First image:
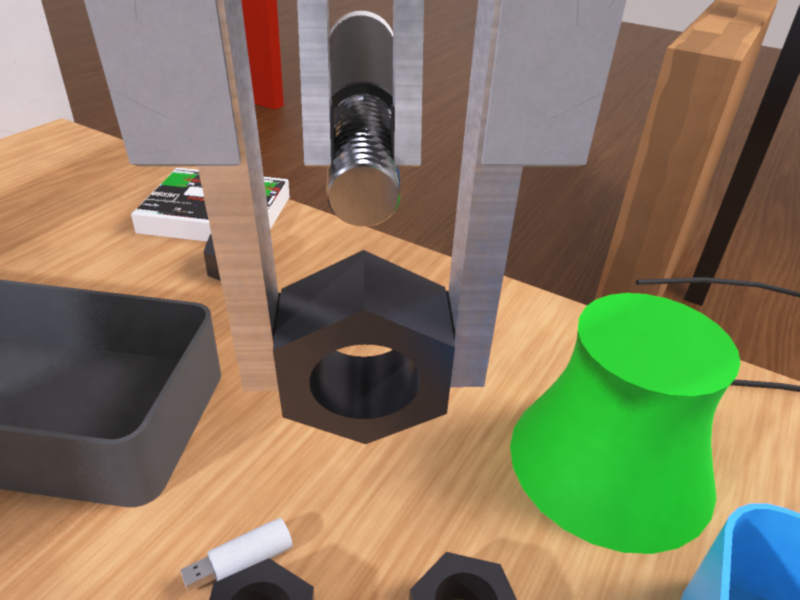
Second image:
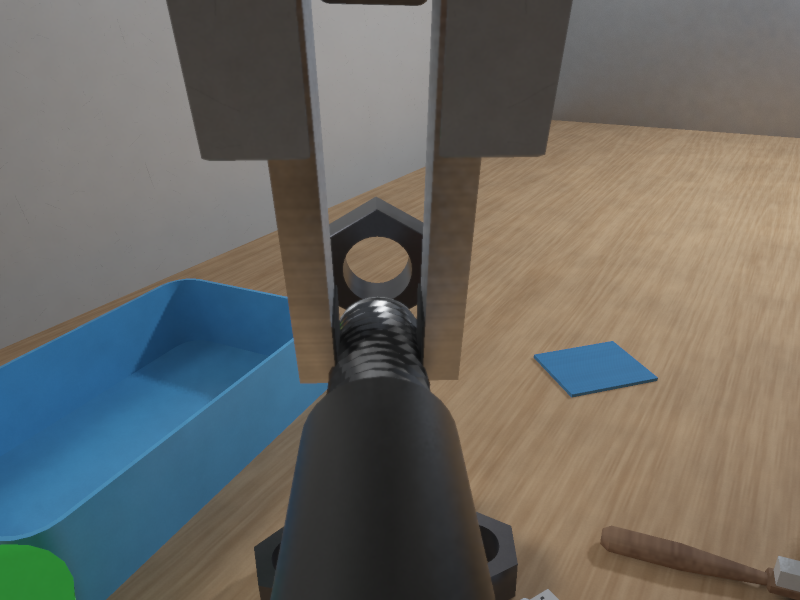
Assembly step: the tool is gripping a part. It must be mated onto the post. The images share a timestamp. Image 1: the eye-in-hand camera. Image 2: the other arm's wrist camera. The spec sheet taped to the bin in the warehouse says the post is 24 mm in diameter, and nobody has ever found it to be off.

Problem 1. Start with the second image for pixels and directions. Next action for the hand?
It's lined up and straight, so guide it straight on.
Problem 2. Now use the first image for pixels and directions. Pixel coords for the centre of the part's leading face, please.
[364, 321]
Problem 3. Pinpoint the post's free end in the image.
[363, 197]
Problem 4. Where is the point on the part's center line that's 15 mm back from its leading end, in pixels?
[364, 366]
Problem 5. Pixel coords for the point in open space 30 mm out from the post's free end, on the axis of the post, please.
[364, 255]
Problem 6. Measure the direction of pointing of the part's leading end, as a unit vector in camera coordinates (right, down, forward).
[-0.05, -0.65, 0.75]
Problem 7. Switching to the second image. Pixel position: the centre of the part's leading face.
[377, 270]
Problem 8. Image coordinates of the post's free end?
[378, 335]
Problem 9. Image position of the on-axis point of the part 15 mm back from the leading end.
[377, 257]
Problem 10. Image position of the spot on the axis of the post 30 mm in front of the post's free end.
[377, 296]
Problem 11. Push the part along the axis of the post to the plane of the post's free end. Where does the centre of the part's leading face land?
[378, 335]
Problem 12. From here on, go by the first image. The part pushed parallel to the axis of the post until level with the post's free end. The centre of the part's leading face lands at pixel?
[362, 198]
